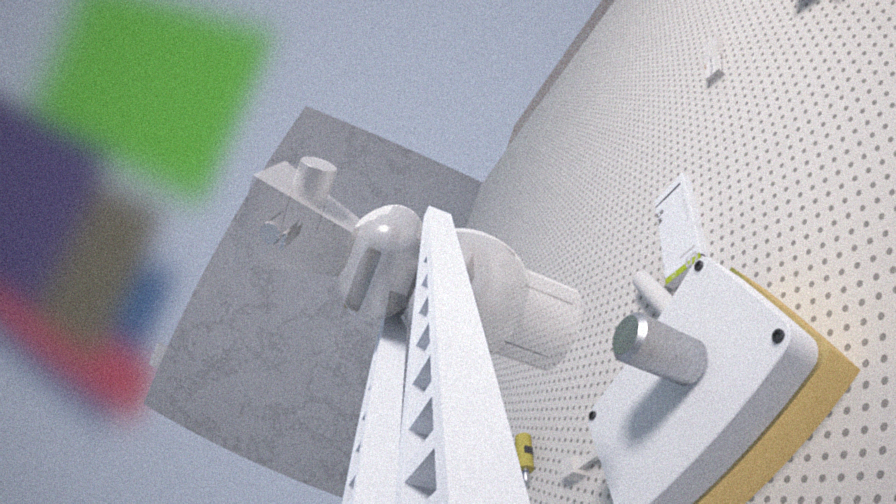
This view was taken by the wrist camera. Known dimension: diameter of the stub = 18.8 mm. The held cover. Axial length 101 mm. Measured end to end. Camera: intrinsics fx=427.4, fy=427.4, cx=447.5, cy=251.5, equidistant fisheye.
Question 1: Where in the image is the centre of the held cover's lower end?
(558, 329)
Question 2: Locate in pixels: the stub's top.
(625, 334)
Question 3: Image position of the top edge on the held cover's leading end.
(574, 289)
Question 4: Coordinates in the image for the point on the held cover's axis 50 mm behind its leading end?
(412, 273)
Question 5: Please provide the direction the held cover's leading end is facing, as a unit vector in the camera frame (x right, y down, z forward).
[0.92, 0.37, 0.11]
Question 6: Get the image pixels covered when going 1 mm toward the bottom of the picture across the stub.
2.9
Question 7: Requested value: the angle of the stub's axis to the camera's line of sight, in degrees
56°
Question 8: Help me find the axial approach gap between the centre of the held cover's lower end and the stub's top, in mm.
26 mm
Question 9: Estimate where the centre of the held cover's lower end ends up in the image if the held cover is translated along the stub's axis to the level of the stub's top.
(619, 354)
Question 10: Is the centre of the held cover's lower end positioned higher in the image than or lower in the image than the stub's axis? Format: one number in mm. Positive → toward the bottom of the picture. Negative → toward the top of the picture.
7
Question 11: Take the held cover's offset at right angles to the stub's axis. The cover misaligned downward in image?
Yes
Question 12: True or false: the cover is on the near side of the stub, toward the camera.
True
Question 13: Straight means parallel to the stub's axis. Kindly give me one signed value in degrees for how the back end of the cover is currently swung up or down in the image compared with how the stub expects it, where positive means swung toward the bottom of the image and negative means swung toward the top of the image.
+2°
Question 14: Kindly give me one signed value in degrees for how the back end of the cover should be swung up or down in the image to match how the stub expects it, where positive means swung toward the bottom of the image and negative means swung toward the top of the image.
-2°
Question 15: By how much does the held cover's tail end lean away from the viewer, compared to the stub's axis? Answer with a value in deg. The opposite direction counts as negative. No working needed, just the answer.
1
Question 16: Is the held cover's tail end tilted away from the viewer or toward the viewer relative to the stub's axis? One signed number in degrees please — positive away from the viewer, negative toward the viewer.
1
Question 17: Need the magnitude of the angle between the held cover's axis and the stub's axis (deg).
2°
